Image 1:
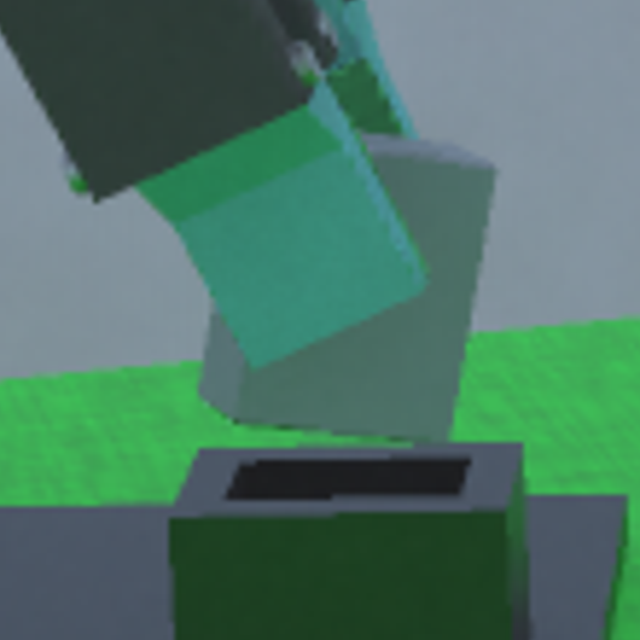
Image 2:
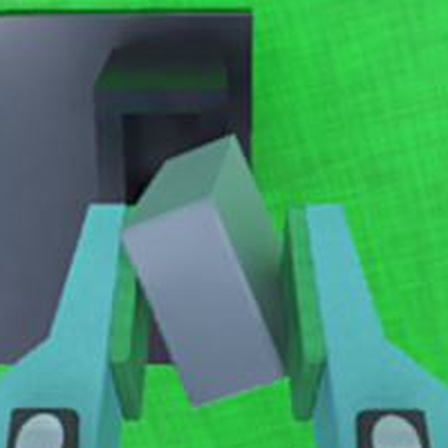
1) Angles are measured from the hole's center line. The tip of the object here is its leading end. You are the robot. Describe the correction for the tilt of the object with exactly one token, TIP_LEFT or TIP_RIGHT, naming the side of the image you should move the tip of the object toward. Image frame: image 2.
TIP_LEFT
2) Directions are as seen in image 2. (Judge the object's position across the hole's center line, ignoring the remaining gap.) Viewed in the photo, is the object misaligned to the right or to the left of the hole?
Right
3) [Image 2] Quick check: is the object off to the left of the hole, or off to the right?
It's off to the right.
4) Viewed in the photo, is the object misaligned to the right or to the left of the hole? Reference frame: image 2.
Right
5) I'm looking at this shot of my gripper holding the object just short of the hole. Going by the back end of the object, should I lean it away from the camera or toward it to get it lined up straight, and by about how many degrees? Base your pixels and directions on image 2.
Away from the camera, 11.1°
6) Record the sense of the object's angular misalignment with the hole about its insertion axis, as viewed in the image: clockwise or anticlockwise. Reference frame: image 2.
anticlockwise
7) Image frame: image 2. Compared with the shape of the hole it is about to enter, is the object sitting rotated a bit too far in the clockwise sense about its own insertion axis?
No
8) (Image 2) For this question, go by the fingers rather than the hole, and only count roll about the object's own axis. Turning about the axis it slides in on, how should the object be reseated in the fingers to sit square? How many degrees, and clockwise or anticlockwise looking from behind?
23.3 degrees clockwise
